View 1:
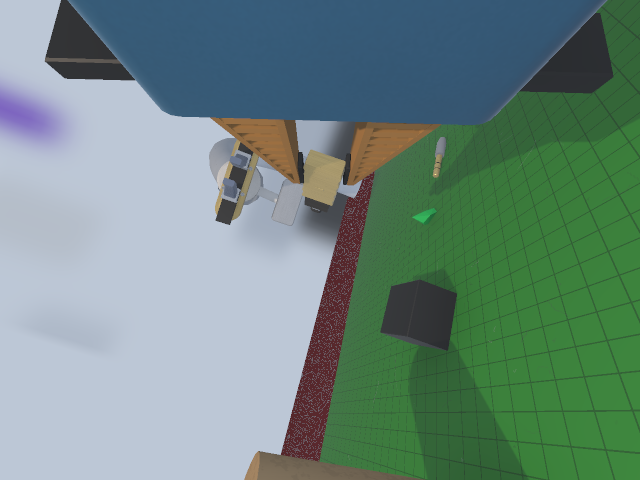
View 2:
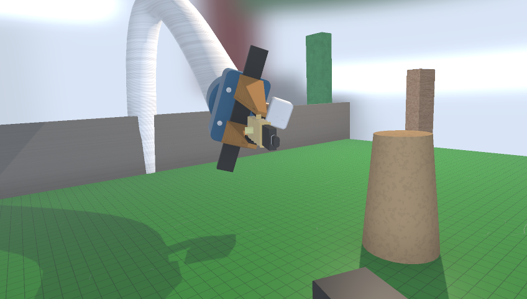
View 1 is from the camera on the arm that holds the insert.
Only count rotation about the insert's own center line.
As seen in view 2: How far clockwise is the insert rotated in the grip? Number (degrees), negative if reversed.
-17

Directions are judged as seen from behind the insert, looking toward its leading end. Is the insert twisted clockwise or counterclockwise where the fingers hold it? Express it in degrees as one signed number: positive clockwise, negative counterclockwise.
17
